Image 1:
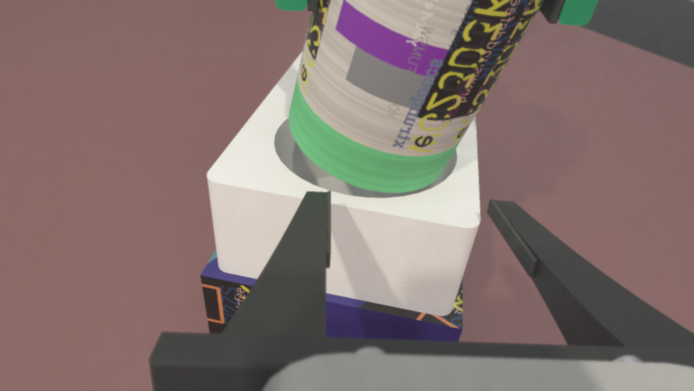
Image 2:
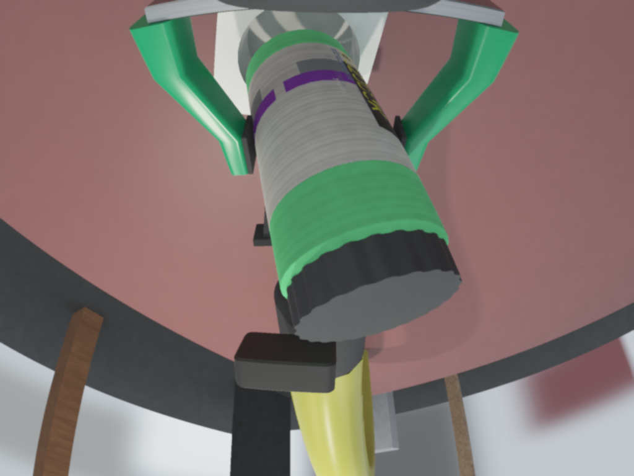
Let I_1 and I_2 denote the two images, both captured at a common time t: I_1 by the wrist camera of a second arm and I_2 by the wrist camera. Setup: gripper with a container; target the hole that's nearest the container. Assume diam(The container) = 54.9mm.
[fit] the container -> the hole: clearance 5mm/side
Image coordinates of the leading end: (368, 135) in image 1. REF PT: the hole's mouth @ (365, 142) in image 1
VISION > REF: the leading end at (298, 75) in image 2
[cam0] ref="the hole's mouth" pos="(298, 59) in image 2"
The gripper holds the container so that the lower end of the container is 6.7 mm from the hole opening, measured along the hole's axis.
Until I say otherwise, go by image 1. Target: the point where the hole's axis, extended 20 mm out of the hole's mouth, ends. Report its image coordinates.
(371, 90)

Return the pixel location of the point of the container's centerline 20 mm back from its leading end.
(387, 86)

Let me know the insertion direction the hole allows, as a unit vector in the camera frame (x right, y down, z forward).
[-0.07, 0.80, 0.60]

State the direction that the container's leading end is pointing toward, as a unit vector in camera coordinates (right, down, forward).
[-0.27, 0.65, 0.71]

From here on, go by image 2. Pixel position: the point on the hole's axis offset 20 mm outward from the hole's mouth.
(297, 72)

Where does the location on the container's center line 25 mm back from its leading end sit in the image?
(308, 101)

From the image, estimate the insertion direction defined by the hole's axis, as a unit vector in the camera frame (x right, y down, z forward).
[-0.03, -0.75, 0.66]

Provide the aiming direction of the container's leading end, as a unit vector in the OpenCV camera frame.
[-0.22, -0.83, 0.51]

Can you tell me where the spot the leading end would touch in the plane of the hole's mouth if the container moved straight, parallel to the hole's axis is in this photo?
(298, 70)

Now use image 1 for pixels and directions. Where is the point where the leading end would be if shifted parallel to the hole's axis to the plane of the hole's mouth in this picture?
(366, 152)

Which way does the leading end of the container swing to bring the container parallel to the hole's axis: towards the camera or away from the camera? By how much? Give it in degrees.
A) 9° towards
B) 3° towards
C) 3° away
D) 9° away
A

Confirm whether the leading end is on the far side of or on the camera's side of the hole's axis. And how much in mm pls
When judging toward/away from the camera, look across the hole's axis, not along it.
6.6 mm to the camera's side

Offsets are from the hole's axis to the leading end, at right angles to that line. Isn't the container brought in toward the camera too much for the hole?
Yes

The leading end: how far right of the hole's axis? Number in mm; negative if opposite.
0.5

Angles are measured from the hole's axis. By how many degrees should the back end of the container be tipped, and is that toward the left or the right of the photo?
12°, toward the left.
